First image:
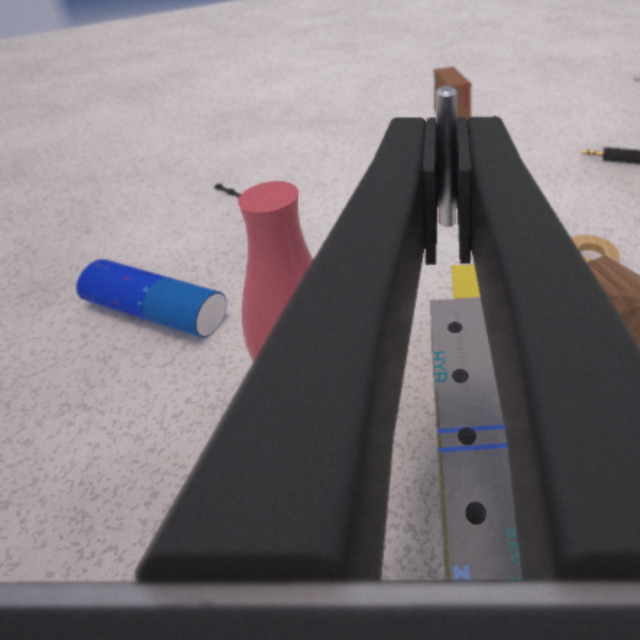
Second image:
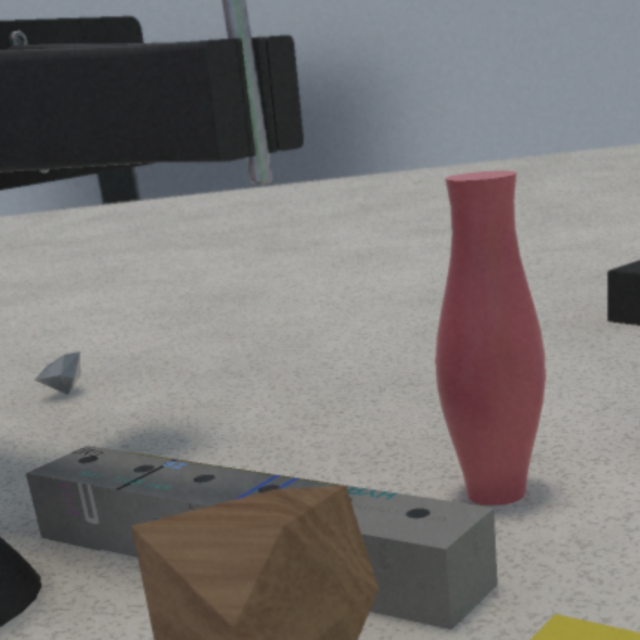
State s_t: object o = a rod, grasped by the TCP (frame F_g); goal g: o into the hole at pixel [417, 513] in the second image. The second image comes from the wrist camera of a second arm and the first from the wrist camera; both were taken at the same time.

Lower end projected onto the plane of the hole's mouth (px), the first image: [449, 417]

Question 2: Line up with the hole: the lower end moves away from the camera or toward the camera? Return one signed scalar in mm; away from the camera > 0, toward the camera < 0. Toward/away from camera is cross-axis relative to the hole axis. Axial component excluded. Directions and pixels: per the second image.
-24.6

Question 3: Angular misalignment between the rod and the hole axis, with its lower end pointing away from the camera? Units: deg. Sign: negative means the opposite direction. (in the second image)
-1
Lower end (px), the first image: [447, 223]
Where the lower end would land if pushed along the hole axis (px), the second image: [301, 485]
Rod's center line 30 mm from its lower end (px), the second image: [238, 32]
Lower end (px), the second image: [262, 183]

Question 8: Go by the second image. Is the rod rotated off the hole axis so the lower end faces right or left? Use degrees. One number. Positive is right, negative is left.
1
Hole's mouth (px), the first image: [454, 327]
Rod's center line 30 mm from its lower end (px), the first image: [446, 118]
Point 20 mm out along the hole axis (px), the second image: [410, 429]
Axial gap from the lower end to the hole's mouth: 71.1 mm
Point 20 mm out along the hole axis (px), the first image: [454, 284]

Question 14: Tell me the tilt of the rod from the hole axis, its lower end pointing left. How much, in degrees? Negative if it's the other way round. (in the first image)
0
